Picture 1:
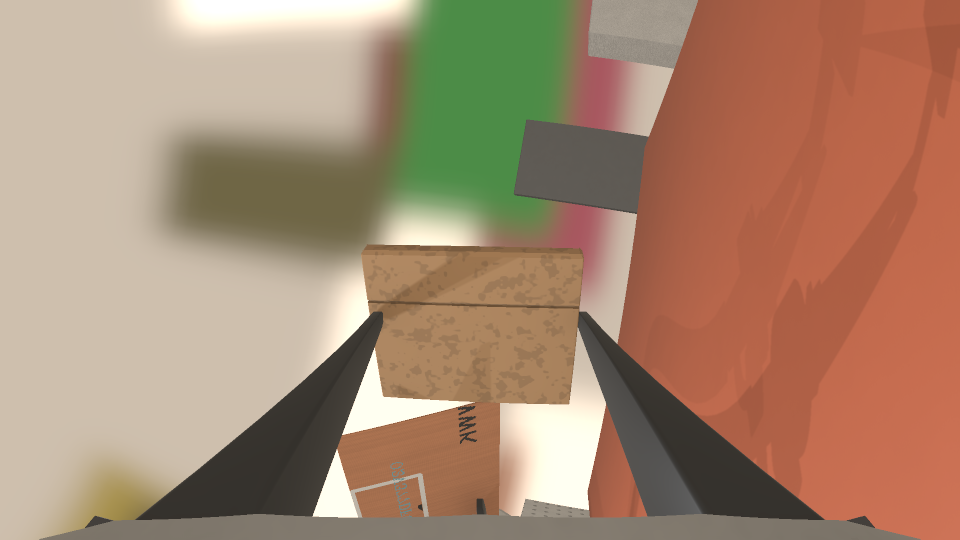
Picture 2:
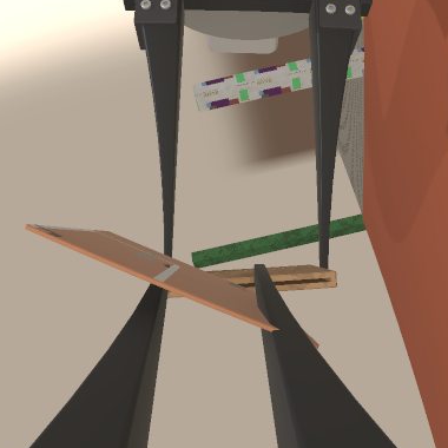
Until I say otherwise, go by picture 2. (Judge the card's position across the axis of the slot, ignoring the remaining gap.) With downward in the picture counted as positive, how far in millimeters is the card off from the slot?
-6.2 mm
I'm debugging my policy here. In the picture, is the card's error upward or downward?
Upward
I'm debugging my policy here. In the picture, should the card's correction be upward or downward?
Downward
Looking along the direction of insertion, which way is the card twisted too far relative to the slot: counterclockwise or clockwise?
clockwise
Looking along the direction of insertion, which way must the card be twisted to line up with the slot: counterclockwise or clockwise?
counterclockwise
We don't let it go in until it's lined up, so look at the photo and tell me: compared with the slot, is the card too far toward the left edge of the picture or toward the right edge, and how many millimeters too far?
Toward the left edge, 17.4 mm
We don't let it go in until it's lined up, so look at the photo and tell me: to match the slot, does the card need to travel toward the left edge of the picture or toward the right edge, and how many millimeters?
Toward the right edge, 17.4 mm
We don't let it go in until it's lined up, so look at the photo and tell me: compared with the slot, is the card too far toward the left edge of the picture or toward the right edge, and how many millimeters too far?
Toward the left edge, 17.4 mm
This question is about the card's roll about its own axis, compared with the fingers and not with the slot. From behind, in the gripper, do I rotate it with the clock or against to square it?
against
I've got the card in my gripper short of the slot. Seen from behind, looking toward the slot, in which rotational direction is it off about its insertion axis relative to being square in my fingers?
Clockwise
